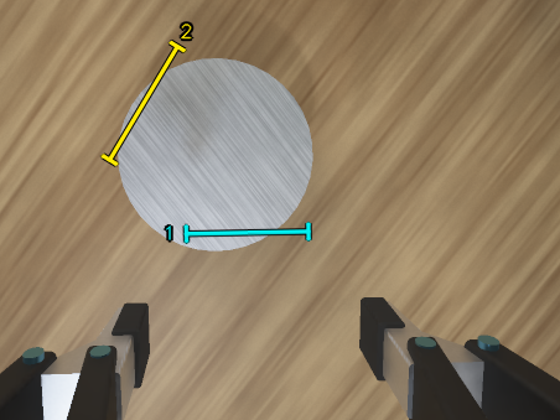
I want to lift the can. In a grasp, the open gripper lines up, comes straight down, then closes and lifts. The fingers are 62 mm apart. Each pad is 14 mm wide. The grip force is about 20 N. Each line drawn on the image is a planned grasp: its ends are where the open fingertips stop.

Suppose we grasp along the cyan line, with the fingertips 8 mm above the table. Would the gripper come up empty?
Yes.
